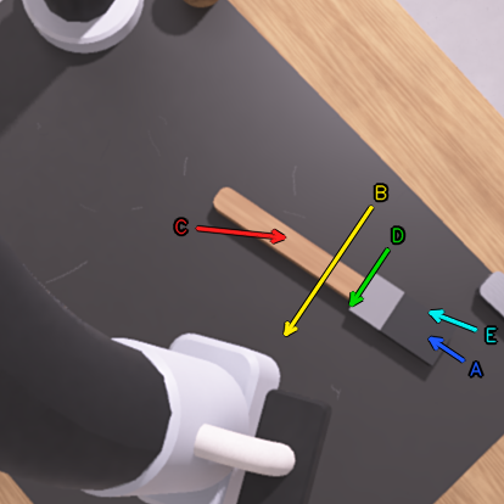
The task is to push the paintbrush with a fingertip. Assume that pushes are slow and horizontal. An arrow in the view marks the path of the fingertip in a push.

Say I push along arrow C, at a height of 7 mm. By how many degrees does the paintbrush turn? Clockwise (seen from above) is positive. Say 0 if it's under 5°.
11

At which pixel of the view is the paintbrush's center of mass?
[345, 281]

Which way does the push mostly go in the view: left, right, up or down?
right
